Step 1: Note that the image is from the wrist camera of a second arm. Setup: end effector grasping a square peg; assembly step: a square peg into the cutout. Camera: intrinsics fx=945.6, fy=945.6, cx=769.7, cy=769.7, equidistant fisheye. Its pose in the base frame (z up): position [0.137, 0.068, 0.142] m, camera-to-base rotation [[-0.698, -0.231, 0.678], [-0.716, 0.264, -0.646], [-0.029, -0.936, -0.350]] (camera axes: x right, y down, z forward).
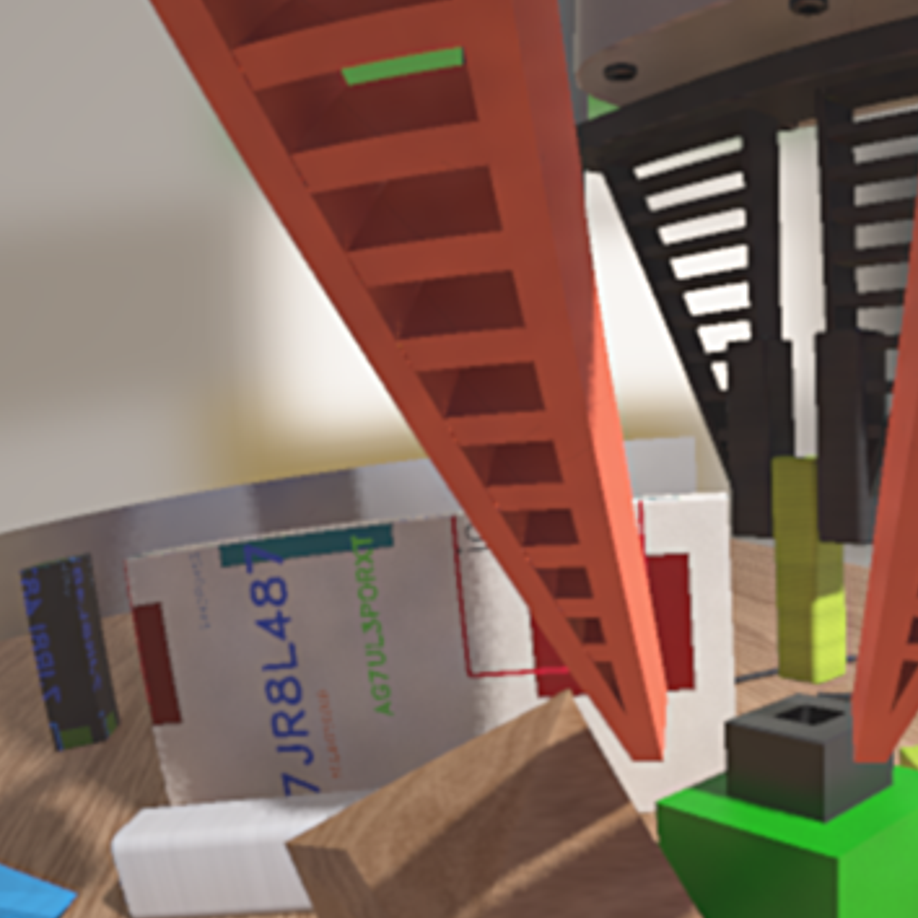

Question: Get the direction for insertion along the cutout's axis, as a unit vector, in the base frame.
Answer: [0.00, 0.00, -1.00]

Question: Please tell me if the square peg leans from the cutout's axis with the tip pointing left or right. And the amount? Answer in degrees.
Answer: 0 deg

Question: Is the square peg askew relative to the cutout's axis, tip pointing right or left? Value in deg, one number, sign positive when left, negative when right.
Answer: 0

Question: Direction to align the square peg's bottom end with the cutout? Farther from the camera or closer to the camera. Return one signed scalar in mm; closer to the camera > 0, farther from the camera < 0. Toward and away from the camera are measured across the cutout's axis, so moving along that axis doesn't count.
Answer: 0.1

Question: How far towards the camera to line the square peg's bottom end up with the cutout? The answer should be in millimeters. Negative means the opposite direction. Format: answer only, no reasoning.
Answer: 0.1

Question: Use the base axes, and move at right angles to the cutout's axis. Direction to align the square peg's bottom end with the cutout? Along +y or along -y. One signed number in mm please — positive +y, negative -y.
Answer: 0.3

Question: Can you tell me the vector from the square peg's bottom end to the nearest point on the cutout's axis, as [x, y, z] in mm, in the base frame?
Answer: [0.3, 0.3, 0.0]

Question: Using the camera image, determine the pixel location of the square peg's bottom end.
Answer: (811, 676)

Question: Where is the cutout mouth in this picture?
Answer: (809, 714)

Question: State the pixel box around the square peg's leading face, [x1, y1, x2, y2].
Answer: [778, 668, 844, 685]

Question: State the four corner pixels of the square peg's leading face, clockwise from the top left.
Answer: (778, 678), (806, 668), (844, 674), (817, 685)

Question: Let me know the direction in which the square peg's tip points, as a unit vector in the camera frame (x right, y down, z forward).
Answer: [0.03, 0.94, 0.35]

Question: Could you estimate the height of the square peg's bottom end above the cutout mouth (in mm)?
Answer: 6.2 mm

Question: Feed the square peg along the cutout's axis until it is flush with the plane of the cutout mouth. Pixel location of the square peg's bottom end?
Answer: (812, 714)

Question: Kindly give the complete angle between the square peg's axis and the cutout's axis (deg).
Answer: 0 deg
